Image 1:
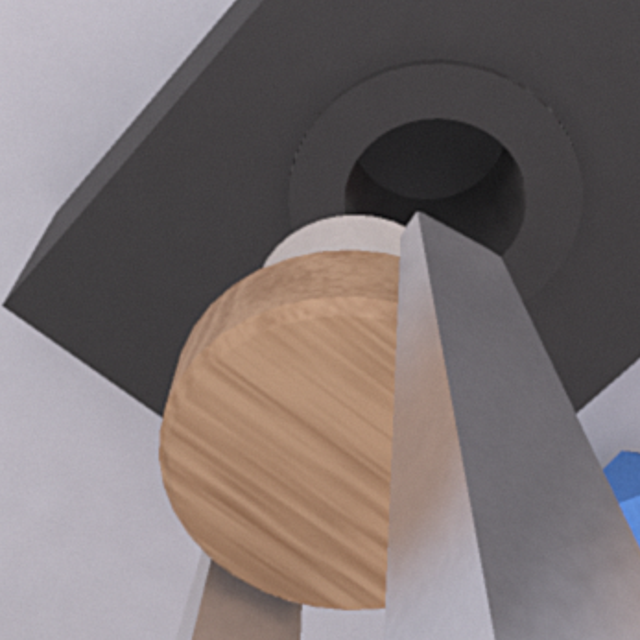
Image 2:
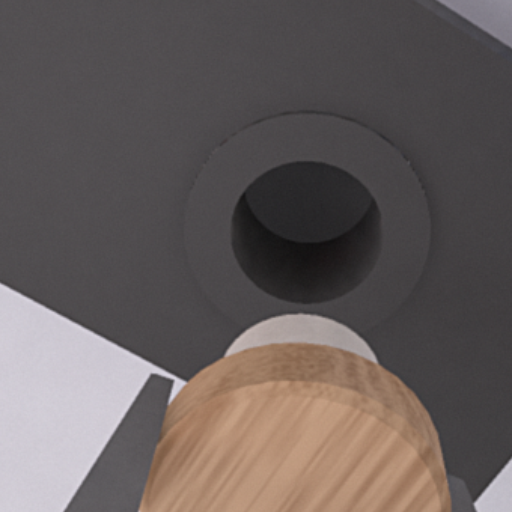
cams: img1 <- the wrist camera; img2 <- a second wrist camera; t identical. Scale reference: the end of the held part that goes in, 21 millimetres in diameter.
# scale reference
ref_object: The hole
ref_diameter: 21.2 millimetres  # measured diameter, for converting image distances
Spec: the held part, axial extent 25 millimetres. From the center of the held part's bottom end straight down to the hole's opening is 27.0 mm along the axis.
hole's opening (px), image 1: [434, 203]
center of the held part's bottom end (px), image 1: [355, 306]
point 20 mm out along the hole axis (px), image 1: [442, 288]
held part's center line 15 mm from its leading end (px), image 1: [351, 397]
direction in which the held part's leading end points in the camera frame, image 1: [0.04, -0.39, 0.92]
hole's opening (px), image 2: [306, 234]
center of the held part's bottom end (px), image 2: [300, 388]
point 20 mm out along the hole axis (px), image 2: [304, 294]
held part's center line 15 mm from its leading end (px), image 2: [296, 463]
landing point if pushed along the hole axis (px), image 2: [304, 292]
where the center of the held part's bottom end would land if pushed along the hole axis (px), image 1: [360, 188]

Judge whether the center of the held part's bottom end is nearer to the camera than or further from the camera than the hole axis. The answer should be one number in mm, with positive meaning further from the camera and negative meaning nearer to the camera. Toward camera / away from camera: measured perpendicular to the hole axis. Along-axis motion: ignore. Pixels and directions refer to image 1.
-2
